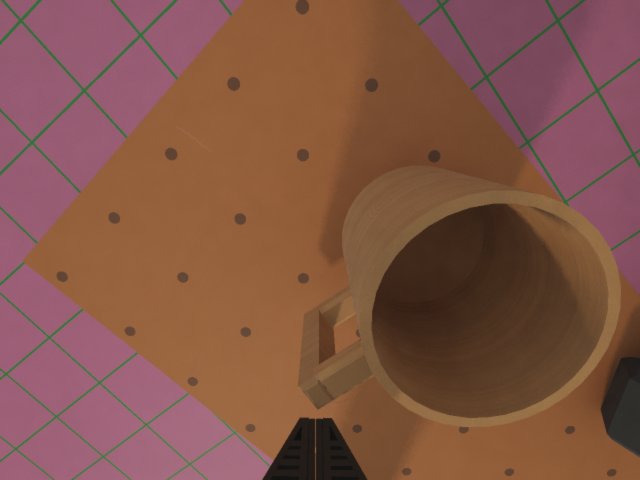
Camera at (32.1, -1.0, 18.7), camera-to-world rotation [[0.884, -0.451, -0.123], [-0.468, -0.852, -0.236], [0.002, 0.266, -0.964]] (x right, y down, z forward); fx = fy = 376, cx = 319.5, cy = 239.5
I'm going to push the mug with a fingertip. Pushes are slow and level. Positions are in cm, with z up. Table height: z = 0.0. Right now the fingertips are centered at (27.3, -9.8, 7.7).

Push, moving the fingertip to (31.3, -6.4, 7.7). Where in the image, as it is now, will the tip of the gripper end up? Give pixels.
(375, 306)

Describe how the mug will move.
It slides, and turns clockwise by about 25° (seen from above).

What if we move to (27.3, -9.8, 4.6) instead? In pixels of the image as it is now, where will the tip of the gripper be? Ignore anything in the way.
(316, 378)

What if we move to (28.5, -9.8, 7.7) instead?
(345, 419)

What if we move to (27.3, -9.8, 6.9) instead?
(315, 416)

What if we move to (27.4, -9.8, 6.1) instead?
(318, 400)

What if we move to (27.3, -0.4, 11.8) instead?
(76, 230)

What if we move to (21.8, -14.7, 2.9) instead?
(268, 471)

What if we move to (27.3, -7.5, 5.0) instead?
(289, 340)
